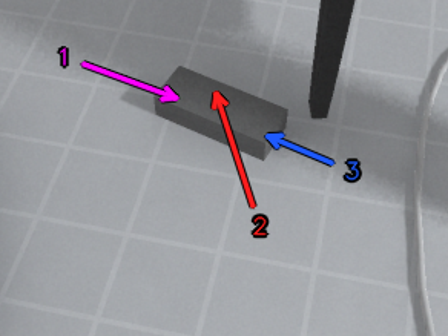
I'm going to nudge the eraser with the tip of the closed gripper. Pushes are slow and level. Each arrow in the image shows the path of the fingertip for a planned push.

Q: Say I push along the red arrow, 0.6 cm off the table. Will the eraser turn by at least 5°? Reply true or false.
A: true
